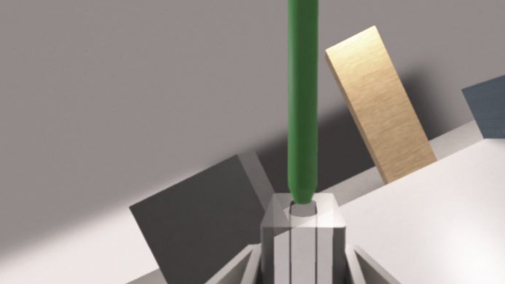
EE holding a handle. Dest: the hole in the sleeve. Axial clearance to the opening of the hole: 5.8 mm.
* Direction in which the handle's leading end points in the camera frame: [0.00, 0.99, 0.11]
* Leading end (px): [302, 198]
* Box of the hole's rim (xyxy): [288, 198, 317, 216]
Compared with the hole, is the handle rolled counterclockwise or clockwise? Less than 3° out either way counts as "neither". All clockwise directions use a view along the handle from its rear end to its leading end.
neither
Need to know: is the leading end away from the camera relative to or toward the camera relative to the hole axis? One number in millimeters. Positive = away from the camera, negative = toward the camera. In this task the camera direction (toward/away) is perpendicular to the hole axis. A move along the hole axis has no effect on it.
-11
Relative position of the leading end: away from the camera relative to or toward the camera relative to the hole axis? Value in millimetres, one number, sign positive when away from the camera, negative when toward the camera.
-11
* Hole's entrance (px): [303, 206]
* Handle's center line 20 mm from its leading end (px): [302, 110]
